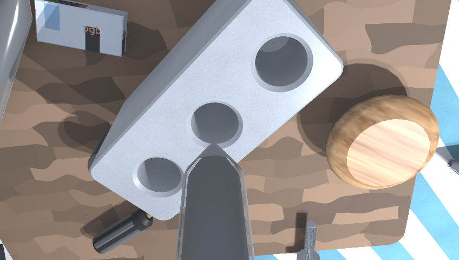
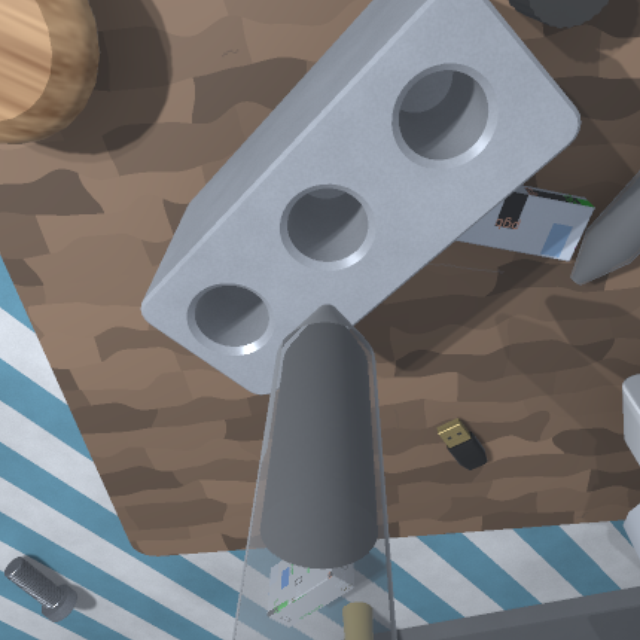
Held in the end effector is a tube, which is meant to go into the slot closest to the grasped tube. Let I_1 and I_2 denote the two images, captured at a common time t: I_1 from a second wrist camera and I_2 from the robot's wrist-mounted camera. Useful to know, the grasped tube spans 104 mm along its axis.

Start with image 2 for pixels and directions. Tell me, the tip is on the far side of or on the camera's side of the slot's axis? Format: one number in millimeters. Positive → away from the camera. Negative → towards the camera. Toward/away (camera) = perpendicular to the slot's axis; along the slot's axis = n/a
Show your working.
Image 2: tip at [327, 313], slot at [327, 229]
Image 1: tip at [213, 149], slot at [214, 126]
Let g be the gap along the axis, d the offset away from image 2's camera, and s the offset to the right in image 2
s ≈ -0.6 mm
In image 2 it looks 19.3 mm out along the axis: 0.44 g + 0.9 d = 19.3
In image 1 it looks 8.7 mm out along the axis: 0.51 g - 0.86 d + 0.07 s = 8.7
Solving: g = 29.2 mm, d = 7.2 mm
Final answer: 7.2
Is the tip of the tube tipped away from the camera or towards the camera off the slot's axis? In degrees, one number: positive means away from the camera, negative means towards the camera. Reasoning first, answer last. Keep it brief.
If it were straight, the tube would be seen about 34° from end-on
It's seen about 34° from end-on
Its back end leans 34 - 34 = 0°
Final answer: 0
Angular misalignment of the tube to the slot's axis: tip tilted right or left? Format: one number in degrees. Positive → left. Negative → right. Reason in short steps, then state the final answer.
Tip at [327, 313]
50 mm back along its center line: [320, 489]
If it were straight, that would be at [331, 490]
The difference has a component of 10.5 px left
At about 6.33 px/mm, that's 10.5 / 6.33 = 1.7 mm
Its back end leans asin(1.7 / 50) = 2° that way, so its tip points right
Final answer: -2
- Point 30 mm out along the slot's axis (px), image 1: [212, 165]
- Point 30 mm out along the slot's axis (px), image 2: [329, 288]
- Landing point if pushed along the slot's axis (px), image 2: [326, 253]
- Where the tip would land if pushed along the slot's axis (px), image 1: [215, 111]
